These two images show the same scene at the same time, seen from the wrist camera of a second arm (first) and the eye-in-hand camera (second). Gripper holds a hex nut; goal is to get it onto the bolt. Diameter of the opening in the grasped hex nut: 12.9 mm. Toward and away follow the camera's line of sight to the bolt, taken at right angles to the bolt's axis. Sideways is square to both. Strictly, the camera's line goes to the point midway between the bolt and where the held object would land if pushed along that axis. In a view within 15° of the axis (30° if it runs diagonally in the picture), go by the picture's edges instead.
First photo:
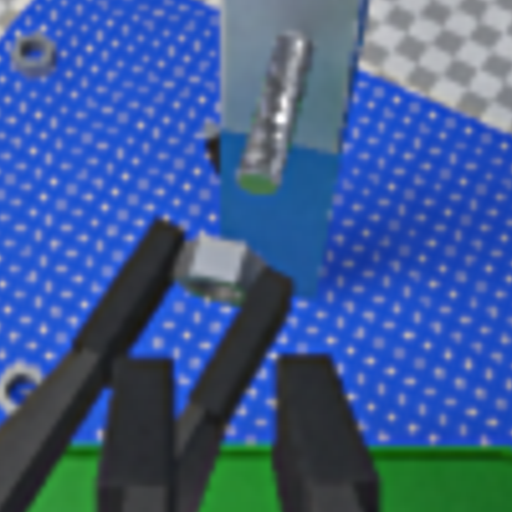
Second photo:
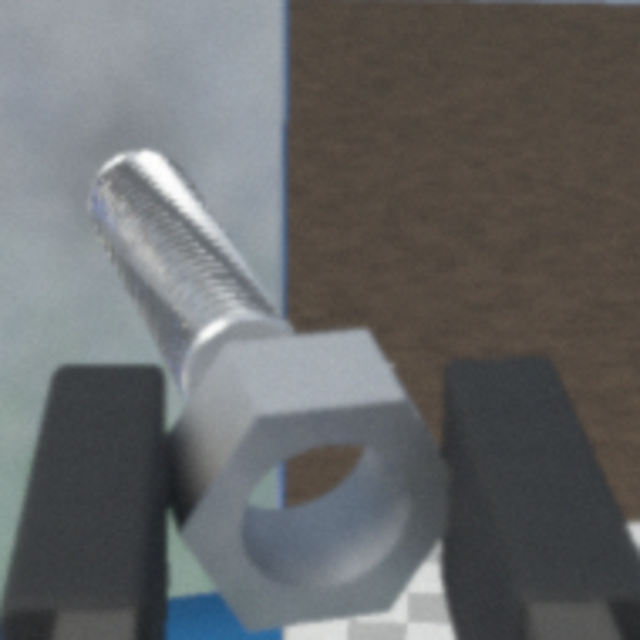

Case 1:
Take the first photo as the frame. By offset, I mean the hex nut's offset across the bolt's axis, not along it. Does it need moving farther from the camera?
Yes.
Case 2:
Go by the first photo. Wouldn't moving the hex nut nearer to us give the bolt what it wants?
No
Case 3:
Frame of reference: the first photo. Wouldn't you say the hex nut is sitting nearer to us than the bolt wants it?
Yes
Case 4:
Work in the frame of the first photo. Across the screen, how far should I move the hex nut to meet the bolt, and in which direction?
3 mm to the right
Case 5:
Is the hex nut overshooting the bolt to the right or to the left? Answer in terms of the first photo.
left
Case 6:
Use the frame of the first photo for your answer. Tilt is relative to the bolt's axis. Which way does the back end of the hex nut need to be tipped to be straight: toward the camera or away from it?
The back end needs to be tipped toward the camera.
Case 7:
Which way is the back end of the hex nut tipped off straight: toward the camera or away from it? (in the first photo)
The back end is tipped away from the camera.
